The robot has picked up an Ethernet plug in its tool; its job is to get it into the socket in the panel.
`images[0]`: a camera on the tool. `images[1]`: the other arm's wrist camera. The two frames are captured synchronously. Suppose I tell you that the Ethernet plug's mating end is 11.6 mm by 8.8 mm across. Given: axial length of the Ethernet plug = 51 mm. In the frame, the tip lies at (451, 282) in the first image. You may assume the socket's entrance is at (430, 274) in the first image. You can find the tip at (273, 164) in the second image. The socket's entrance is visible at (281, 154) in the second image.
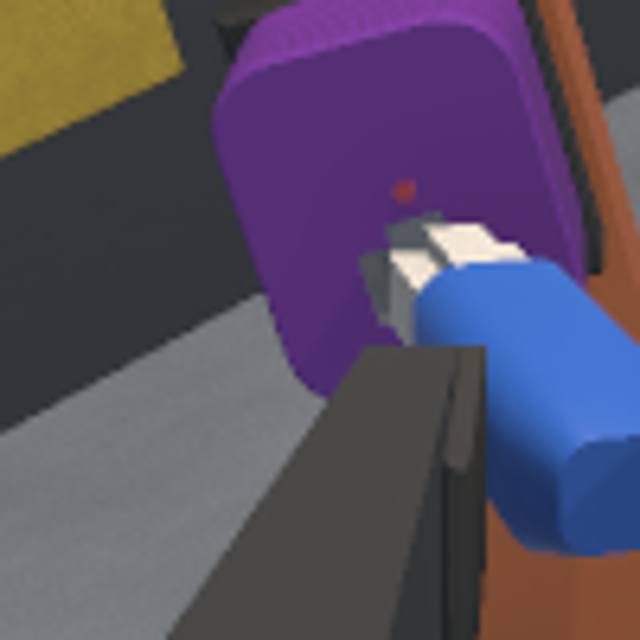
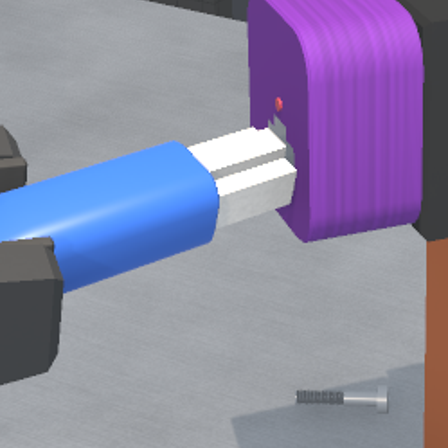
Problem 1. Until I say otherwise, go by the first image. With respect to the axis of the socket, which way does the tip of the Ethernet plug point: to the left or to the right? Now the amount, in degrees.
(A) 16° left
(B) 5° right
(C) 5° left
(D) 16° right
A
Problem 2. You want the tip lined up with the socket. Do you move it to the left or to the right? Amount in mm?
2 mm left
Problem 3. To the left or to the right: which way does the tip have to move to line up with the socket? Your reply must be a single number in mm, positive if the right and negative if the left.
-2
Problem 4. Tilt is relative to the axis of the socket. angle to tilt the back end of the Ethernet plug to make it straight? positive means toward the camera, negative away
-7°
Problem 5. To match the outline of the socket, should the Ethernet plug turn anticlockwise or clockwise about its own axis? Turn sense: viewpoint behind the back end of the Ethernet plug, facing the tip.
anticlockwise
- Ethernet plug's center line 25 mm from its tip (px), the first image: (525, 374)
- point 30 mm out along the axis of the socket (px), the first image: (410, 421)
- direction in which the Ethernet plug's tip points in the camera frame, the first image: [-0.29, -0.18, 0.94]
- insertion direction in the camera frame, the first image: [-0.01, -0.28, 0.96]
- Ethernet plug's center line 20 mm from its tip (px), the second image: (164, 200)
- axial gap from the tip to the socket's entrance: 2 mm
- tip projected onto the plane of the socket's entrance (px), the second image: (285, 162)
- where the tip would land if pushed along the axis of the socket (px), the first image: (452, 273)
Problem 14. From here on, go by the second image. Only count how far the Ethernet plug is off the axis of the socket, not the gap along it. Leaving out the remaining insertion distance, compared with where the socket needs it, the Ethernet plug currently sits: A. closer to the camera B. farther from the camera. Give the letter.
A
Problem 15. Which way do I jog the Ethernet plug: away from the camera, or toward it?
away
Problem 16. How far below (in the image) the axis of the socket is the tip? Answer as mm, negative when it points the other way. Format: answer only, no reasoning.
1
